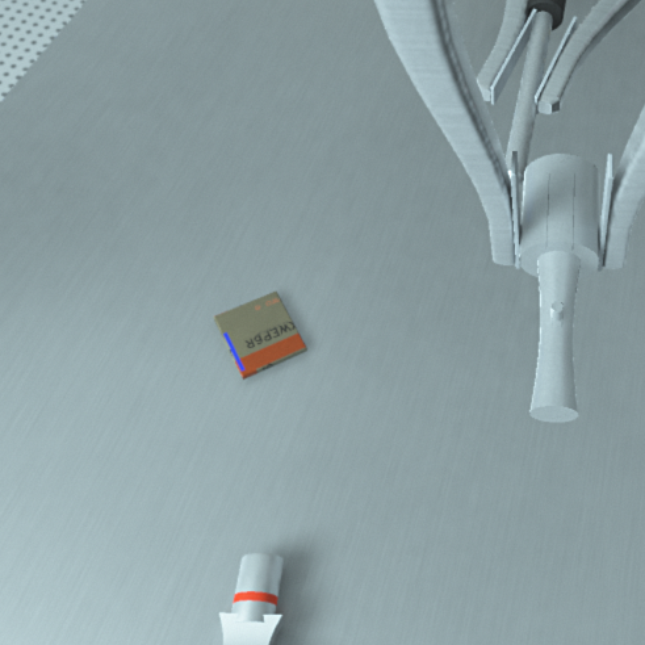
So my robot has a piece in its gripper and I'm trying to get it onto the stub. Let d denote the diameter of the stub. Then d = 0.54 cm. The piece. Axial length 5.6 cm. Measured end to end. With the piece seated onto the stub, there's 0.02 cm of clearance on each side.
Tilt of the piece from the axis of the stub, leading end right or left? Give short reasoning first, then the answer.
Leading end at (561, 175)
50 mm back along its center line: (555, 384)
If it were straight, that would be at (535, 365)
The difference has a component of 23.8 px right
At about 5.22 px/mm, that's 23.8 / 5.22 = 4.6 mm
Its rear end leans asin(4.6 / 50) = 5° that way, so its leading end points left
Final answer: Left
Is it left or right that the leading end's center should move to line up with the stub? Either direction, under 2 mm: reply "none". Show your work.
Leading end at (561, 175), stub at (512, 182)
Gap along the axis ≈ 1.5 mm
Pushed straight on, it lands at (562, 171)
Its miss has a component of 47.7 px right
Scale that way ≈ 4.32 px/mm
Offset = 47.7 / 4.32 = 11.0 mm
Final answer: Left
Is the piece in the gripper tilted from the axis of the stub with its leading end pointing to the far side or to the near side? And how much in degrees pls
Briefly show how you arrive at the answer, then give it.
If it were straight, the piece would be seen about 46° from end-on
It's seen about 54° from end-on
Its rear end leans 54 - 46 = 8° to the far side, so its leading end points to the near side
Final answer: Near side, 8°
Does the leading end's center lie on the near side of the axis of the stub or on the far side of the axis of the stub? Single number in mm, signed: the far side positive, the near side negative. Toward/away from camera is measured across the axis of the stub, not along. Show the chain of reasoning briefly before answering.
Leading end at (561, 175), stub at (512, 182)
Gap along the axis ≈ 1.5 mm
Pushed straight on, it lands at (562, 171)
Its miss has a component of 19.5 px to the near side
Scale that way ≈ 2.98 px/mm
Offset = 19.5 / 2.98 = 6.5 mm
Final answer: -6.5
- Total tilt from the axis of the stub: 10°
